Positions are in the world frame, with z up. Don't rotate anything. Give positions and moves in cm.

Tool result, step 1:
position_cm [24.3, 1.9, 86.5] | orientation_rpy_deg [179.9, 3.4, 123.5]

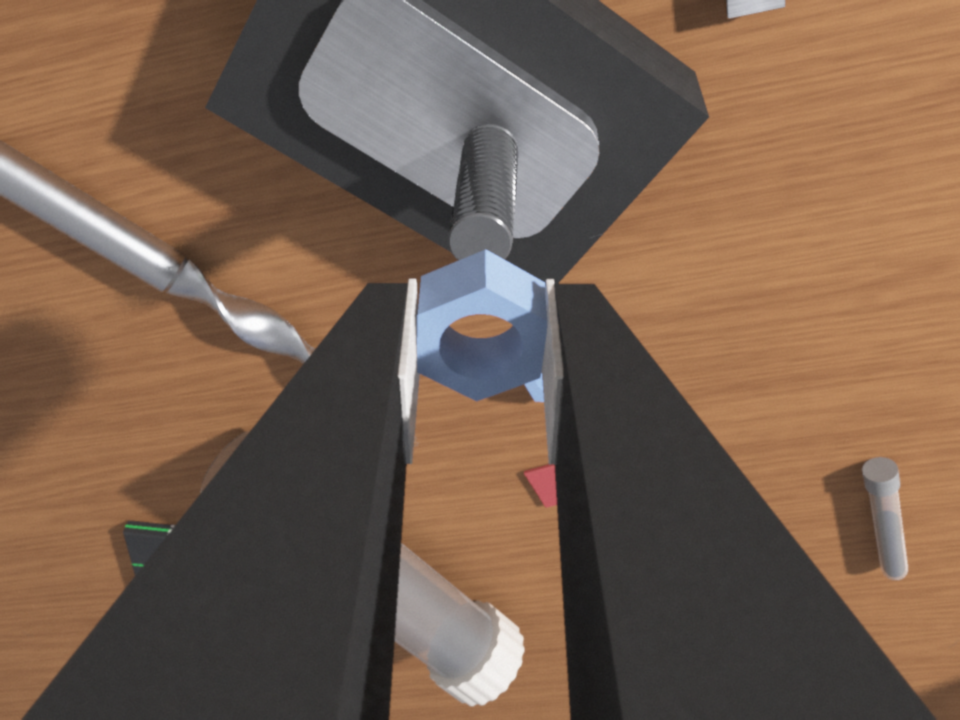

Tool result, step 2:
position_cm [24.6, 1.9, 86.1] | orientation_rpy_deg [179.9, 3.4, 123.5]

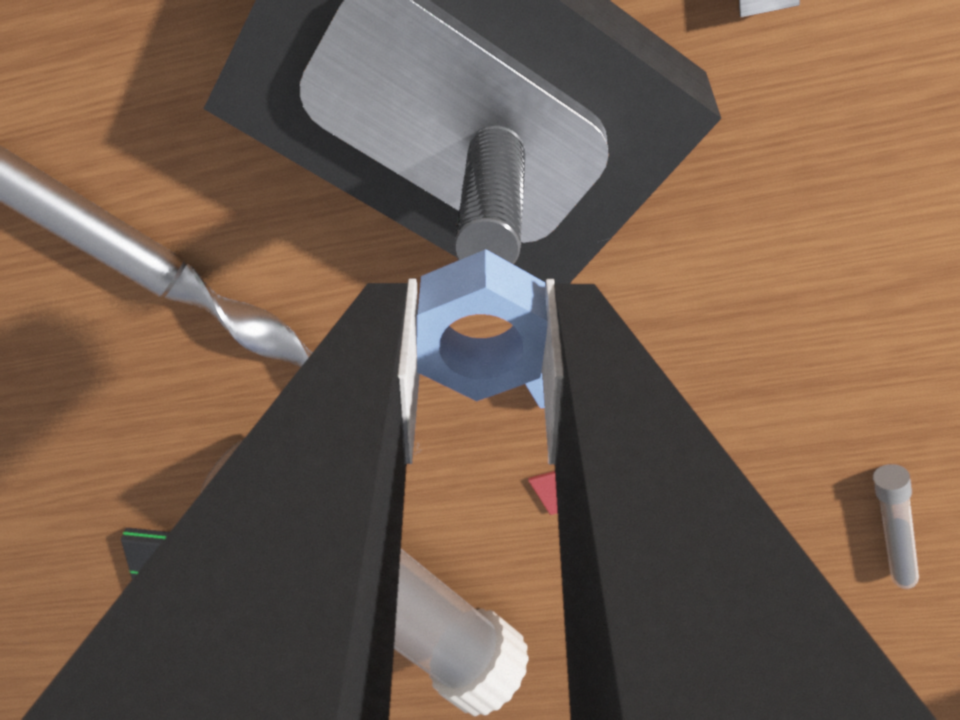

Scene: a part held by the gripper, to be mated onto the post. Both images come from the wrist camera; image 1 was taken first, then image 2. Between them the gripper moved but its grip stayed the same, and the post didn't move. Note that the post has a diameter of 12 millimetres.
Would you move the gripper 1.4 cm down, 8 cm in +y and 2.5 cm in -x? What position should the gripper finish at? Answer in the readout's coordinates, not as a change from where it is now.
[22.1, 9.9, 84.7]
